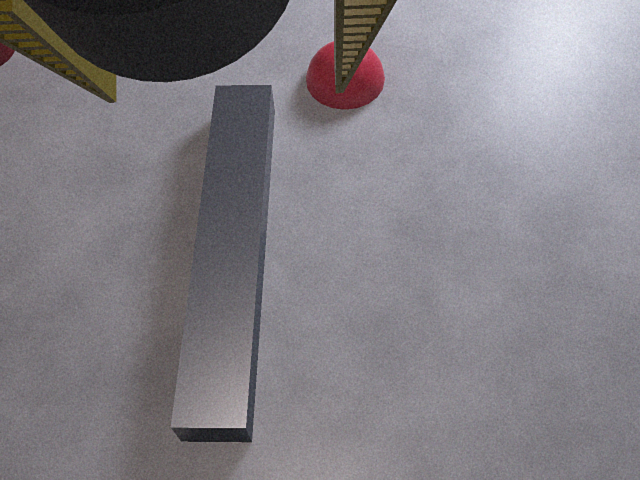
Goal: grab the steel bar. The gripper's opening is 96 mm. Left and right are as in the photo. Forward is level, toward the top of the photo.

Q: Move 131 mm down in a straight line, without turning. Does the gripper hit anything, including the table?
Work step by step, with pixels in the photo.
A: Path of the gripper's tip: (225, 80) to (258, 237)
Height above the table: 174 mm to 43 mm
Nothing is in the way.
Answer: No.
